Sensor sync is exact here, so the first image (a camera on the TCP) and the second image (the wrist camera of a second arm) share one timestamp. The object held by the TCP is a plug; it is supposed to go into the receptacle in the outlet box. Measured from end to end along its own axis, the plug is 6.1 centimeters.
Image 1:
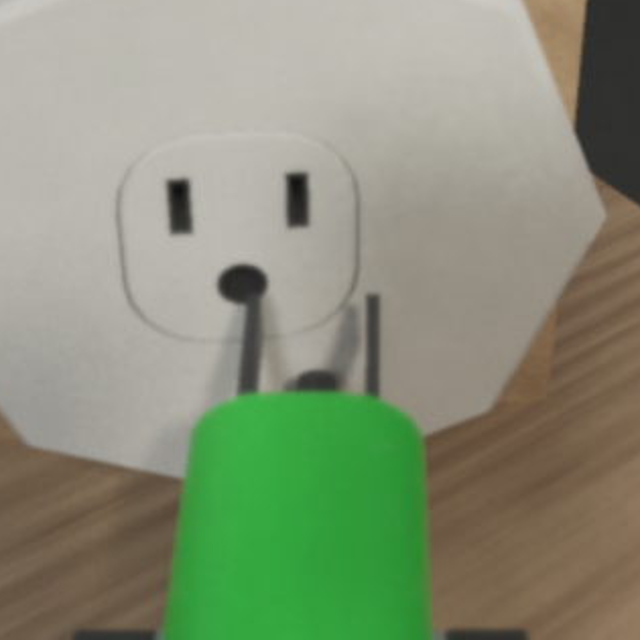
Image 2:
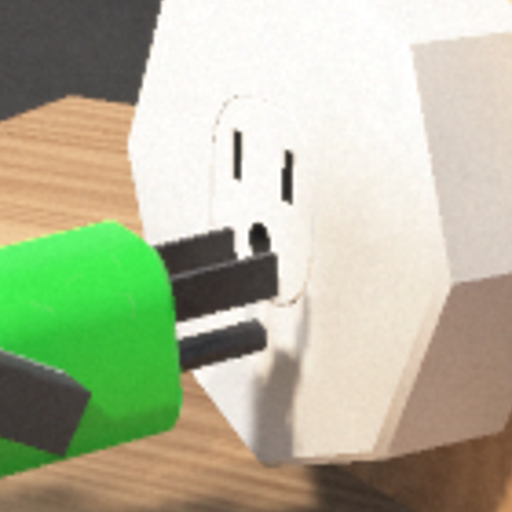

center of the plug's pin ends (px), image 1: [315, 344]
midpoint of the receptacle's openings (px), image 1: [240, 241]
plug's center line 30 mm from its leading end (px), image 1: [303, 594]
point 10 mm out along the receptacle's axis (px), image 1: [242, 300]
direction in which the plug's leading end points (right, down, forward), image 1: [0.00, -0.56, 0.83]
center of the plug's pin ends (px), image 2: [258, 295]
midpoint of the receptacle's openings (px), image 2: [260, 201]
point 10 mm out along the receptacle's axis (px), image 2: [201, 210]
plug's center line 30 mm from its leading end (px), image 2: [62, 346]
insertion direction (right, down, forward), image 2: [0.86, -0.21, 0.47]
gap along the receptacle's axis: 5 mm
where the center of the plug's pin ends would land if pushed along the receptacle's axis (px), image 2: [288, 289]
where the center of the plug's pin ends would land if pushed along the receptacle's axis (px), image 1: [312, 314]
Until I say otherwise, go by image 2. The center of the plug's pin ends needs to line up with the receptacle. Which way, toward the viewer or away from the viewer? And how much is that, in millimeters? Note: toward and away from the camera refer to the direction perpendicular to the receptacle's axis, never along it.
away, 3 mm
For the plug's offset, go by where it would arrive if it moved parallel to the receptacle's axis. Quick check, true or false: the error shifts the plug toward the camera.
True
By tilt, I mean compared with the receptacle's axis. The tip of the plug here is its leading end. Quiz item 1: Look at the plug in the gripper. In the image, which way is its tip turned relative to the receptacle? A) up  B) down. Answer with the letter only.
A
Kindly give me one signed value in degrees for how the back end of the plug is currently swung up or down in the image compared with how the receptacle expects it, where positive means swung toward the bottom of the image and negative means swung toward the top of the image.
+4°
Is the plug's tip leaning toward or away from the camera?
It's leaning toward the camera.
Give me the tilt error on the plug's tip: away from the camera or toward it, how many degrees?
Toward the camera, 8°
